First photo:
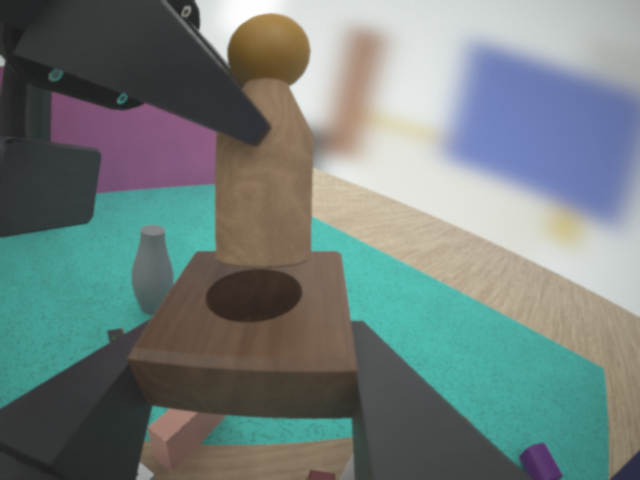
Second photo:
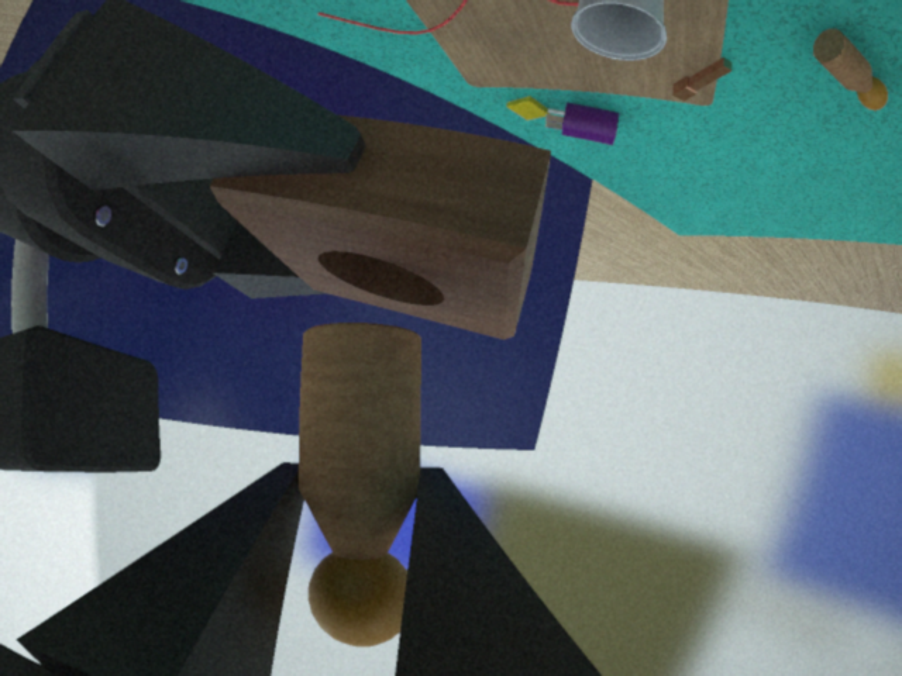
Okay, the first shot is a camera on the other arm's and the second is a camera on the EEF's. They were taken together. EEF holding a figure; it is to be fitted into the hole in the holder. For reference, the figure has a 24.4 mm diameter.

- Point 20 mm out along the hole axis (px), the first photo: (246, 224)
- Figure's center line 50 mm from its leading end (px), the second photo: (360, 578)
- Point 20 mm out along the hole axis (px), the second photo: (348, 374)
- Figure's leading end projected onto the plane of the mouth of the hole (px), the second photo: (379, 285)
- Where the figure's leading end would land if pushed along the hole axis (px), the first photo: (266, 295)
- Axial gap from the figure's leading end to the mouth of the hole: 11.3 mm
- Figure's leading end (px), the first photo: (263, 258)
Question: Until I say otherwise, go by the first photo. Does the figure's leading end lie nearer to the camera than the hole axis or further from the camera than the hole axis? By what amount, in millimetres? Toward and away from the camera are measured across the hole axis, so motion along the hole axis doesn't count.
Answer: Nearer, 1.9 mm
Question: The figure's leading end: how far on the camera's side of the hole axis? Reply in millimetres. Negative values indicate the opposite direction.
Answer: 1.9
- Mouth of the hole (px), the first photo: (253, 292)
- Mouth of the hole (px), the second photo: (380, 280)
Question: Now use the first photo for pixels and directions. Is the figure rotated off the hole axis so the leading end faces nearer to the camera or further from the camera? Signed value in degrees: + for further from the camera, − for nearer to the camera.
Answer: -16
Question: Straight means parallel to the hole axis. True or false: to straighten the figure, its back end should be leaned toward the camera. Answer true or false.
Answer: true
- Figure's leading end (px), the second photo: (362, 335)
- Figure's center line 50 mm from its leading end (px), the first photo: (268, 65)
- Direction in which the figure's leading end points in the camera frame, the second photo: [0.00, -0.98, 0.20]
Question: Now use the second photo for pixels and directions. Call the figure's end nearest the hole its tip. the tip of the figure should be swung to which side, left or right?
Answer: right
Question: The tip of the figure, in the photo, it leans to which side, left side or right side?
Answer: left
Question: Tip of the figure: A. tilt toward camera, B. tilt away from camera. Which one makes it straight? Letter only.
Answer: A
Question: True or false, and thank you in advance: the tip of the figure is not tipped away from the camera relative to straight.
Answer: False
